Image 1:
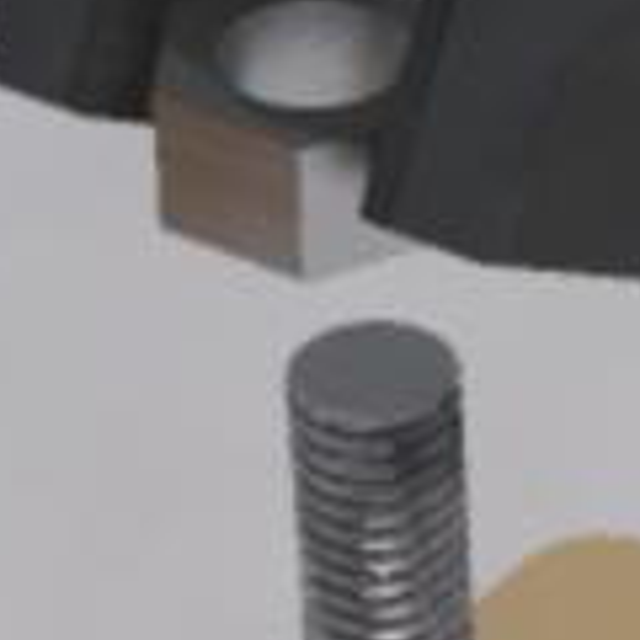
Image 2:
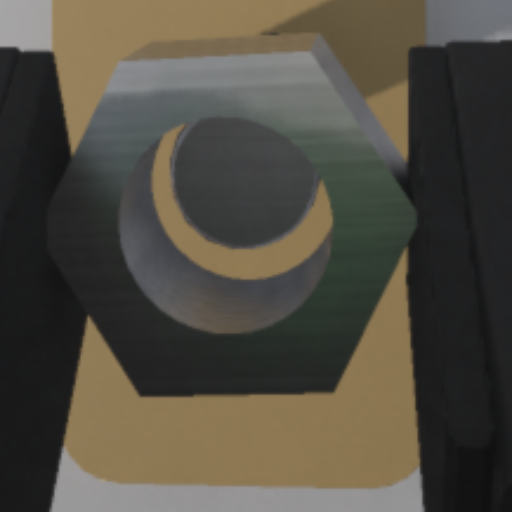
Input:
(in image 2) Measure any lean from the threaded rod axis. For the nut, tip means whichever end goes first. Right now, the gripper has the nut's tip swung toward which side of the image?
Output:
Right
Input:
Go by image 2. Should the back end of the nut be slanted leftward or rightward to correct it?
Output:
It should be slanted rightward.
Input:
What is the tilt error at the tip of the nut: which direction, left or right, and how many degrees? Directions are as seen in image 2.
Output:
Right, 2°
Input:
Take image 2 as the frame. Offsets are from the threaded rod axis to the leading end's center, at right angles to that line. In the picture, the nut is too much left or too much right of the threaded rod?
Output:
Too much right
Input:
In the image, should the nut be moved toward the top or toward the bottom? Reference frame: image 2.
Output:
Bottom
